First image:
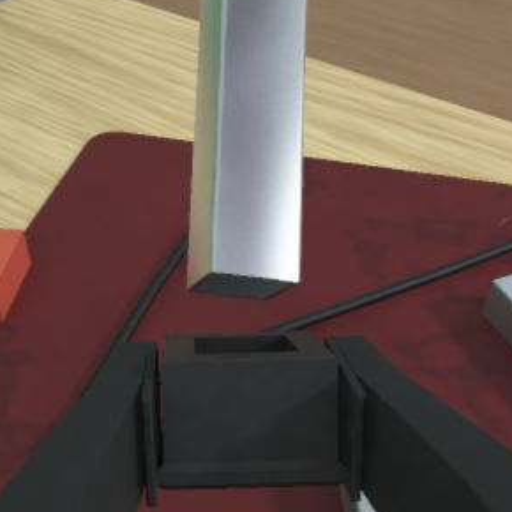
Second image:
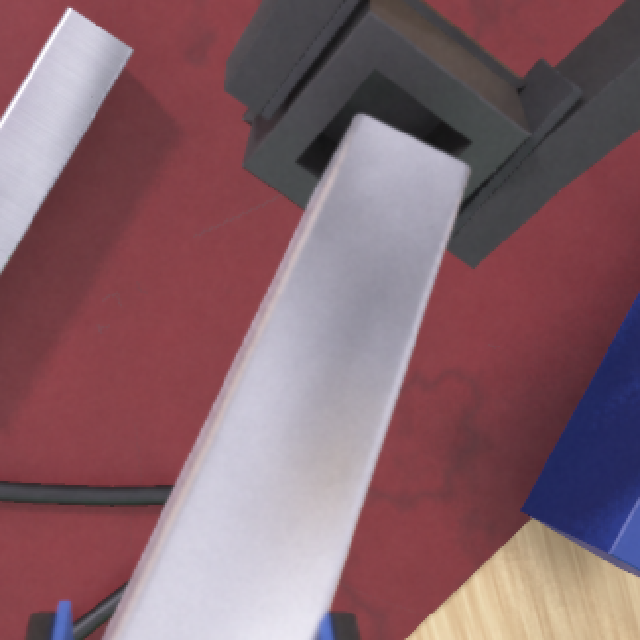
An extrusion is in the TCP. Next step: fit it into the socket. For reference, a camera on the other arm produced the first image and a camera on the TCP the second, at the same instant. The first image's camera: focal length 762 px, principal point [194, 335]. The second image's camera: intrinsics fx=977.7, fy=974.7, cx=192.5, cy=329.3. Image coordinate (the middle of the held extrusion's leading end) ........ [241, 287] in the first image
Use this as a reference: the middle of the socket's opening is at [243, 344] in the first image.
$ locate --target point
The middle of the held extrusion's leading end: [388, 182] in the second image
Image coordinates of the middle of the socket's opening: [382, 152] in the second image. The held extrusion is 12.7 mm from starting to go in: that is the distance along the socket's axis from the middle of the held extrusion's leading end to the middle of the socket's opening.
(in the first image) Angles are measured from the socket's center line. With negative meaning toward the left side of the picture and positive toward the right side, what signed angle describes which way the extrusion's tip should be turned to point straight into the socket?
+2.9°

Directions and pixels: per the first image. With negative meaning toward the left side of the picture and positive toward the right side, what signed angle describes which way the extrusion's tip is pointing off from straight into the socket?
-2.9°

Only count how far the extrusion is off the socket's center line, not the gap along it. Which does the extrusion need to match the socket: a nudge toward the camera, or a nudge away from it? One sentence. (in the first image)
It needs a nudge away from the camera.

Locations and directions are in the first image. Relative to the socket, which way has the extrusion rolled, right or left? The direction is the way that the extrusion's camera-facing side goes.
Right

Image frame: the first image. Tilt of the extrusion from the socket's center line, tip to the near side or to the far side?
Near side

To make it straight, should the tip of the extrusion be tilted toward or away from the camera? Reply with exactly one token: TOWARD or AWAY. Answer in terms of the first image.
AWAY
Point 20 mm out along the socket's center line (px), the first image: [241, 252]
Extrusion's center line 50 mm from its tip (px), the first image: [249, 72]
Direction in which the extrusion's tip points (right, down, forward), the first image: [-0.05, 0.99, -0.16]
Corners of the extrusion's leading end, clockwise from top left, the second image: [357, 110], [473, 167], [416, 247], [312, 195]
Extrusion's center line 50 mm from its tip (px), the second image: [296, 413]
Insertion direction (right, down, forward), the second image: [0.14, -0.57, 0.81]
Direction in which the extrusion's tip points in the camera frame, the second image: [0.37, -0.70, 0.61]
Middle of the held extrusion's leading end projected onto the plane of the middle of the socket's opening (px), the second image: [387, 149]
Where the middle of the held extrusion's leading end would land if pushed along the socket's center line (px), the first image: [242, 344]

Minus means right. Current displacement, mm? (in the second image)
-0.9 mm

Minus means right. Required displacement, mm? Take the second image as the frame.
0.9 mm
